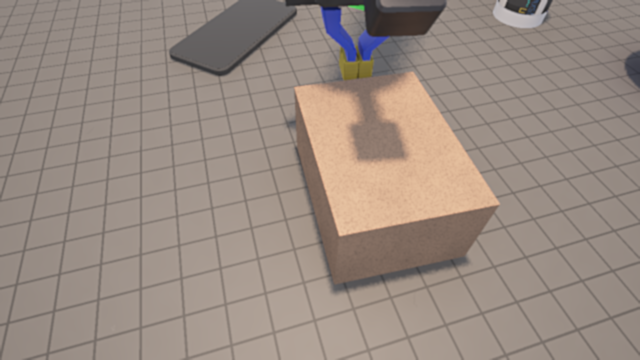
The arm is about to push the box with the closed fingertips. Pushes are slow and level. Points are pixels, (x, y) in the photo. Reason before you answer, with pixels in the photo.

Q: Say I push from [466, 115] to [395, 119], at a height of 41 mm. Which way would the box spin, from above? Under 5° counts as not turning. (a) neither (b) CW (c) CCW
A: Center of mass: [376, 169]
Looking along the push, its line passes 33 mm right of the center of mass.
Pushing on the right turns it counterclockwise.
Answer: c
